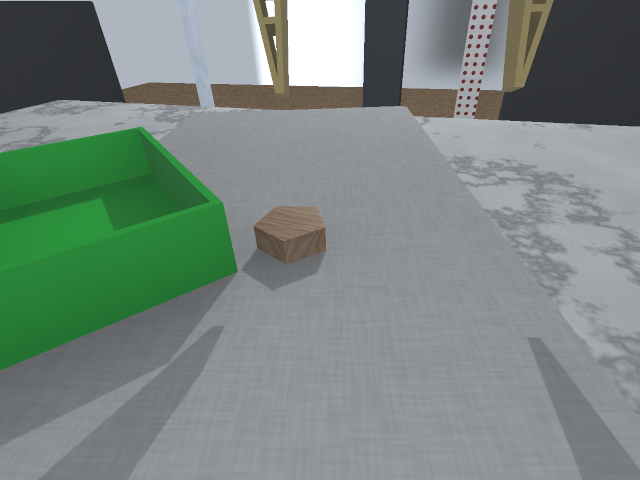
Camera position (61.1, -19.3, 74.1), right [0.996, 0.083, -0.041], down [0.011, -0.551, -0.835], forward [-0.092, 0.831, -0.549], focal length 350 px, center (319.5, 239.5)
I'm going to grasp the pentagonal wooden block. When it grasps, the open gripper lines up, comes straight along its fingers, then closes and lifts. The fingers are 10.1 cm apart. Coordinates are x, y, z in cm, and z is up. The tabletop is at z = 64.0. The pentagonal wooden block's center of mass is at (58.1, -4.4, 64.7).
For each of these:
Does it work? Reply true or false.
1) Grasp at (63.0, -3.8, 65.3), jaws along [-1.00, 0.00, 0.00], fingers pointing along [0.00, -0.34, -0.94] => false
